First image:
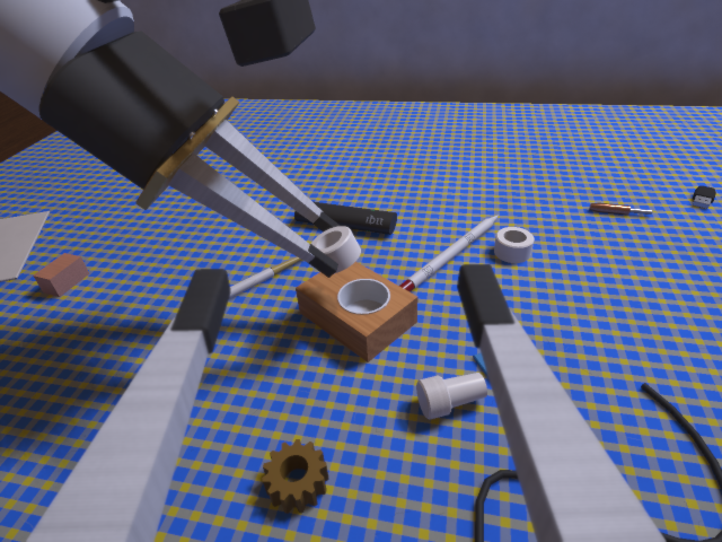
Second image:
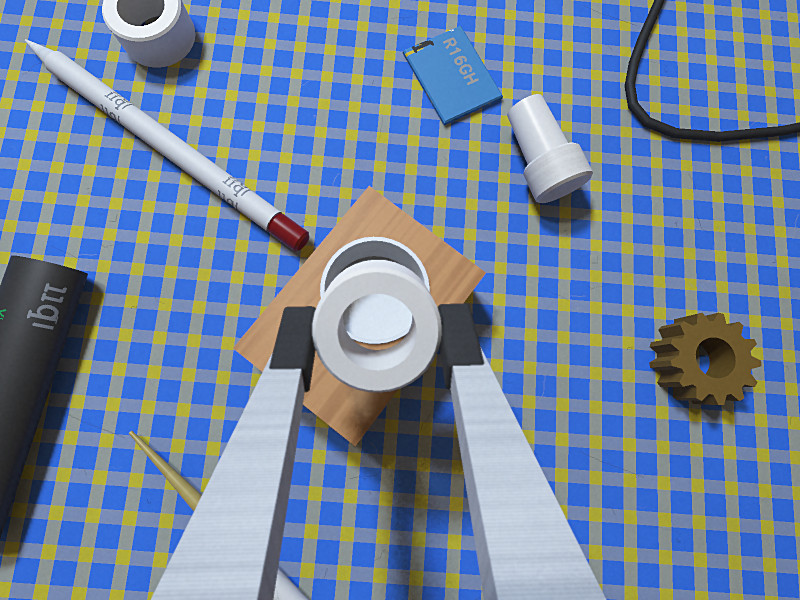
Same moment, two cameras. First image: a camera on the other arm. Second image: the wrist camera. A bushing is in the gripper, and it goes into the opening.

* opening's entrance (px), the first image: (363,295)
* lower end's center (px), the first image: (340,258)
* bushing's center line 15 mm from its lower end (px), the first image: (329,240)
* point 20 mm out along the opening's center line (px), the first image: (362,271)
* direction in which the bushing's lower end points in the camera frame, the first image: [0.42, 0.75, 0.50]
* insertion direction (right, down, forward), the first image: [0.06, 0.79, 0.61]
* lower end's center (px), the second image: (377,316)
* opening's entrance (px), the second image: (375,289)
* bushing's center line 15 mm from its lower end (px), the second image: (377,332)
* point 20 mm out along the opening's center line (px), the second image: (375,274)
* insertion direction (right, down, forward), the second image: [-0.04, 0.18, 0.98]
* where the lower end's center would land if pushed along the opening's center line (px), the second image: (376,331)
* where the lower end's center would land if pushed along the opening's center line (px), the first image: (343,295)

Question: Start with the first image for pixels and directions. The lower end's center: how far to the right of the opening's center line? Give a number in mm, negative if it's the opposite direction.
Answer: -13.4

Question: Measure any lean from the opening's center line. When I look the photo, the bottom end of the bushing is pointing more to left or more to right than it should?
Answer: right

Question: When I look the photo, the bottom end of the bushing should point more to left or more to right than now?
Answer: left

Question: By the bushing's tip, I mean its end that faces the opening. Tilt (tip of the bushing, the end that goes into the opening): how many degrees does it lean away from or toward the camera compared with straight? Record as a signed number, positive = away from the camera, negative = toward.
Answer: -5°

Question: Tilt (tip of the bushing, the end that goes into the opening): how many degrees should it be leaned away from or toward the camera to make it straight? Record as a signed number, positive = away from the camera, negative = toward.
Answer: 5°

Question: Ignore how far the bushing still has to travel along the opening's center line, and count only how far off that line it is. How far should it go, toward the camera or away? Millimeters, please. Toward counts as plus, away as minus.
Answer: +2.0 mm
